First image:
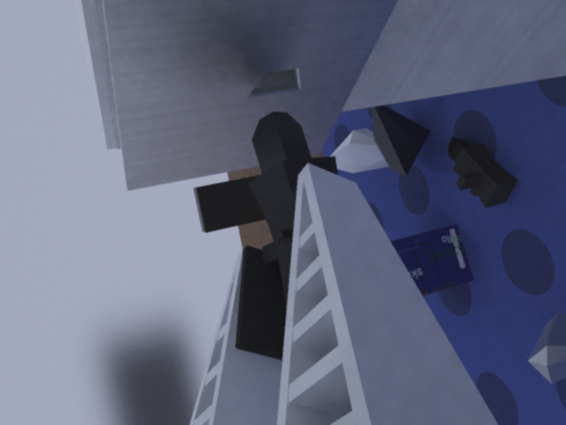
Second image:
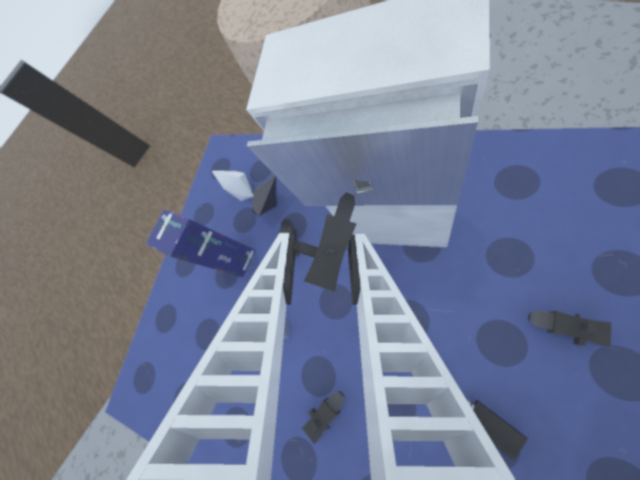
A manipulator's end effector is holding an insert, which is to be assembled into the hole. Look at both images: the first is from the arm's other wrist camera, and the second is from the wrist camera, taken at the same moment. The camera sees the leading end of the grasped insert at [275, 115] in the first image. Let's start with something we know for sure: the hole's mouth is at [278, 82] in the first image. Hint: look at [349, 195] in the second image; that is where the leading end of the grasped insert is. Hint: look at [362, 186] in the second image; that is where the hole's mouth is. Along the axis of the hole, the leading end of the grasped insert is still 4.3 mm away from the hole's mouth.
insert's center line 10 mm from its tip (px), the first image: [291, 166]
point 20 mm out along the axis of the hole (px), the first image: [315, 177]
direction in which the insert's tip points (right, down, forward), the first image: [-0.29, -0.94, 0.16]
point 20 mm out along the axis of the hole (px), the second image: [355, 239]
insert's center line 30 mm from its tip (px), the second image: [323, 276]
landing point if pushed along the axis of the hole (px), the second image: [351, 184]
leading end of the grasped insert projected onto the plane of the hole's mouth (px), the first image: [267, 96]
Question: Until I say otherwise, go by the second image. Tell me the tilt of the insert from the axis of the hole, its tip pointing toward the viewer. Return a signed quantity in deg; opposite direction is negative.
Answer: 4
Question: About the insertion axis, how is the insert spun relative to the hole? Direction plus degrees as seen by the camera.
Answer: CW 20°
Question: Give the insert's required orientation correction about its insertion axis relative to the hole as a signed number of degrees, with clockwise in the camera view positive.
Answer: -20°
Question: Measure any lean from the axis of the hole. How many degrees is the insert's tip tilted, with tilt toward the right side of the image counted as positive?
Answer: 10°
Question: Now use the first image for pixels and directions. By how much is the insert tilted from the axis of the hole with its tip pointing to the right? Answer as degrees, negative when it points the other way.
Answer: 4
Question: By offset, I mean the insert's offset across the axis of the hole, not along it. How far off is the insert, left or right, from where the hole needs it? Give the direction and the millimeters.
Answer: 2.7 mm left
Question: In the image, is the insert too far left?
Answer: Yes
